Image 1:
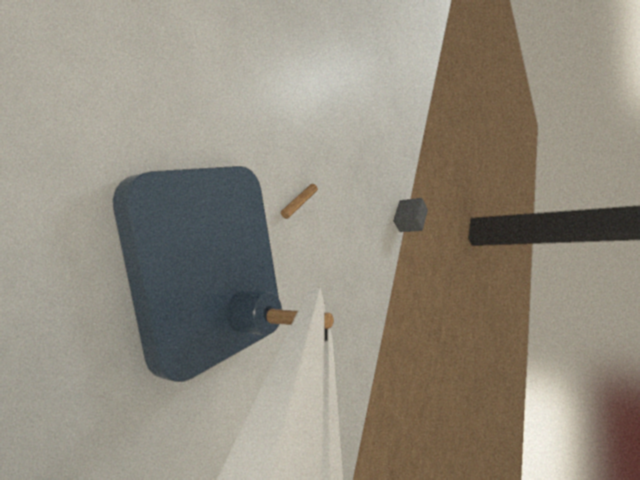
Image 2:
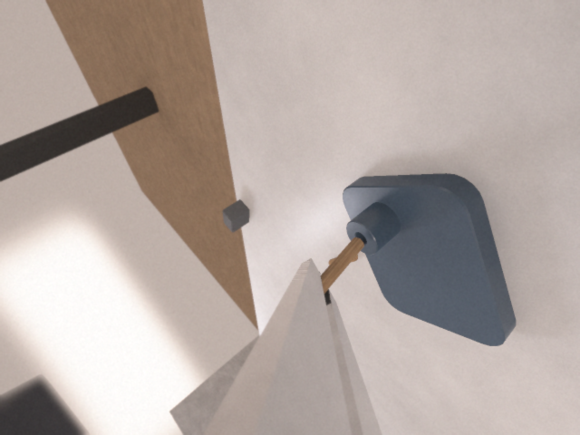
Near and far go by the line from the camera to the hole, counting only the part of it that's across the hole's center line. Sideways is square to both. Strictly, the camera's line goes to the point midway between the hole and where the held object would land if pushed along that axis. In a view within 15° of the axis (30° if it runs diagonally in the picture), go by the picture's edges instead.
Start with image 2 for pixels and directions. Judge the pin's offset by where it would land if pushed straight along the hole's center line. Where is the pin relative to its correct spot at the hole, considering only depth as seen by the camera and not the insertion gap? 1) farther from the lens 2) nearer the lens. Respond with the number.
2

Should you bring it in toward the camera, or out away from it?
Out away from it

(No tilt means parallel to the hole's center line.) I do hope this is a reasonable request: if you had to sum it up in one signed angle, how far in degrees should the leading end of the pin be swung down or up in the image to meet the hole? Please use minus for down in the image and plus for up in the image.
-8°

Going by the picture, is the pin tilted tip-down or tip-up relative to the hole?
tip-up

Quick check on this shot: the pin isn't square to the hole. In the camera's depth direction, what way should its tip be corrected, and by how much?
Toward the camera, 5°
